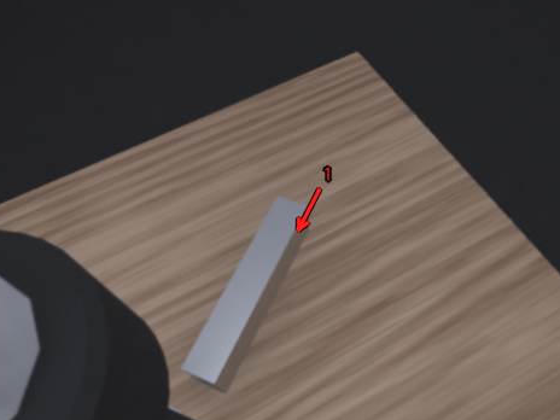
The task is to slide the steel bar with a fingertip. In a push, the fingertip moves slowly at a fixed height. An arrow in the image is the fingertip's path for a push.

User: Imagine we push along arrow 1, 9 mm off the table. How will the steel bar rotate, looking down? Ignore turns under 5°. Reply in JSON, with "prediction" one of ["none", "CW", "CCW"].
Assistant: {"prediction": "none"}
